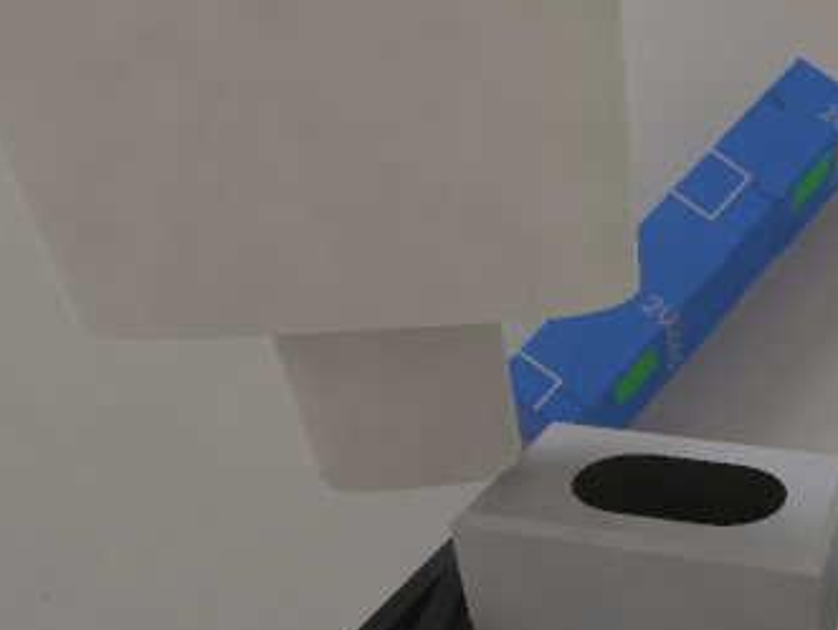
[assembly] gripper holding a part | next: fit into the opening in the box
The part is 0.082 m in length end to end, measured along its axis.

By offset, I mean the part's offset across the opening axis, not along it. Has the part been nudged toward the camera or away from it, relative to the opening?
Away from it

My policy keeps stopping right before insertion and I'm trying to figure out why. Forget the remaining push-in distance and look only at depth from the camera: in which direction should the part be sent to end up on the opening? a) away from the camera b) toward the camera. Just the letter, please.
b

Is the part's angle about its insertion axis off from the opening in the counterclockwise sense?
Yes.

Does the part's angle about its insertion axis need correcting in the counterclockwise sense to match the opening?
No.

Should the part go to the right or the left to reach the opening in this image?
The right

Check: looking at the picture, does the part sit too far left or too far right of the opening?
Too far left

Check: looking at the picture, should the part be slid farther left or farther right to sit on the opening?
Farther right
